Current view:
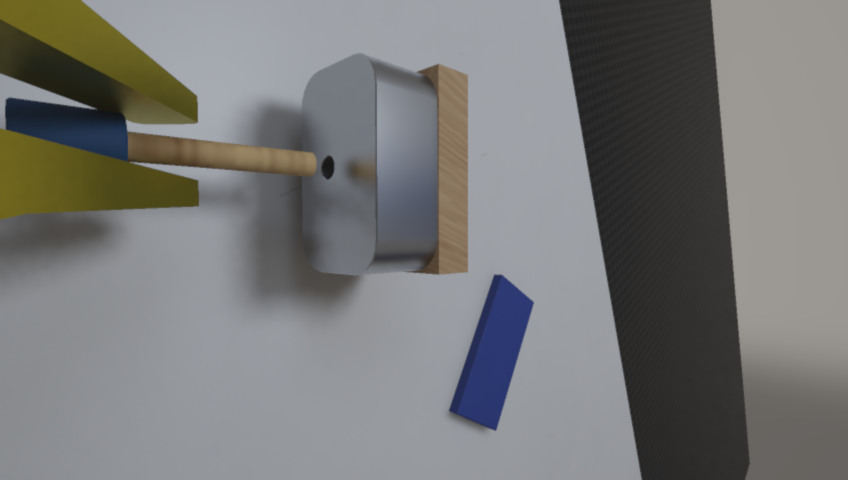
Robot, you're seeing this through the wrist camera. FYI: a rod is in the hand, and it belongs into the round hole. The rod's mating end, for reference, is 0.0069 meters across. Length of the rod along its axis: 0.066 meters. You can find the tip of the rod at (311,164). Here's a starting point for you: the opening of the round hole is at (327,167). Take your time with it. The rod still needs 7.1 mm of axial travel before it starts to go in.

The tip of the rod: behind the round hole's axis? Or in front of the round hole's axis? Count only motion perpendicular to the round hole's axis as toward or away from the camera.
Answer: in front
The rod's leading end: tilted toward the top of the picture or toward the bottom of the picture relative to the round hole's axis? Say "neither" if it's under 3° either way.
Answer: neither
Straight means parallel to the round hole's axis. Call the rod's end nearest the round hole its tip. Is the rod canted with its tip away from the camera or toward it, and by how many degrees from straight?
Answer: Tip toward the camera, 4.8°
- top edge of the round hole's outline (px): (328,155)
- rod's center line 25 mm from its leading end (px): (222,156)
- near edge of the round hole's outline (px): (334,168)
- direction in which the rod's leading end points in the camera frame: [0.77, -0.02, 0.64]
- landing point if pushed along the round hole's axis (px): (332,167)
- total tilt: 5.0°
